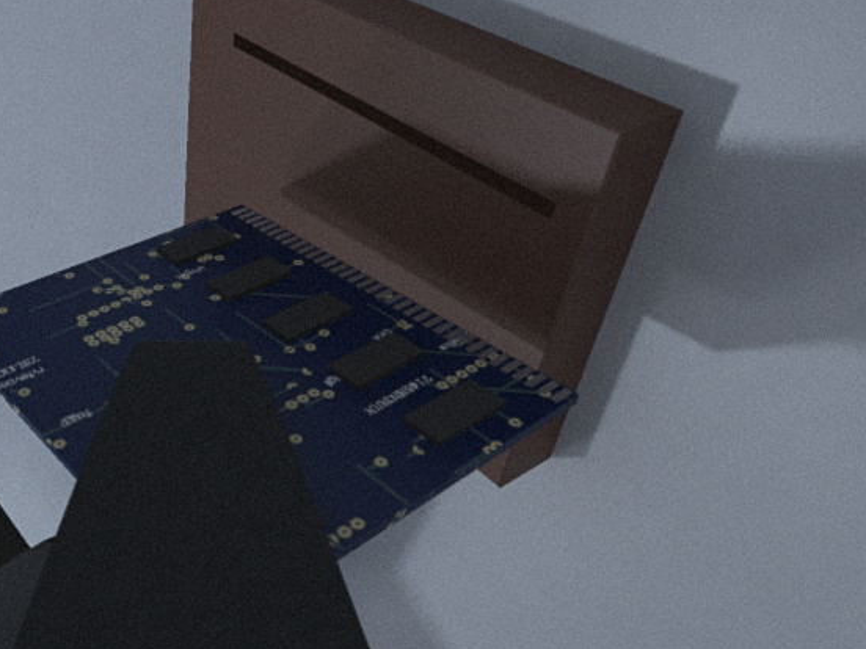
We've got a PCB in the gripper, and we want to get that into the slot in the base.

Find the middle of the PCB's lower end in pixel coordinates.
(382, 287)

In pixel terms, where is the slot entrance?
(367, 111)

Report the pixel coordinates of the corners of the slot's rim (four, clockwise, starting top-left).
(235, 33), (553, 201), (548, 218), (234, 46)

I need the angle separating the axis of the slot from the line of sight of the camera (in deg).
48

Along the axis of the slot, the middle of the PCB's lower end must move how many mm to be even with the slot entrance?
5.3 mm

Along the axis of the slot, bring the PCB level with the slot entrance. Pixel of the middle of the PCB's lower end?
(406, 277)

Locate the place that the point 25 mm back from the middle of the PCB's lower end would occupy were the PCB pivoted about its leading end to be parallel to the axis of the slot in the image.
(259, 337)

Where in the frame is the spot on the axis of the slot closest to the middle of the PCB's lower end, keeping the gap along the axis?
(342, 118)

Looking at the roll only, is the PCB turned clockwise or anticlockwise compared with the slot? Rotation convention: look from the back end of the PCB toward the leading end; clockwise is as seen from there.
anticlockwise

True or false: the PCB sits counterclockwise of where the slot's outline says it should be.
True.

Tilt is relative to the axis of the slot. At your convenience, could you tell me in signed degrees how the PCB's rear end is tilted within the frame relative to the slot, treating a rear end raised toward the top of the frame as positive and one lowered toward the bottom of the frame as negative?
-2°

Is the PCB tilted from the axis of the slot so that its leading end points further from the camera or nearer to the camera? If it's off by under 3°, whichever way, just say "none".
none

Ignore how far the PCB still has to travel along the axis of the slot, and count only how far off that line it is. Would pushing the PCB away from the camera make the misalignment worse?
Yes

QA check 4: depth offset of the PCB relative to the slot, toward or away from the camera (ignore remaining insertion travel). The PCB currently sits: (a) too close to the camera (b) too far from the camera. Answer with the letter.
b
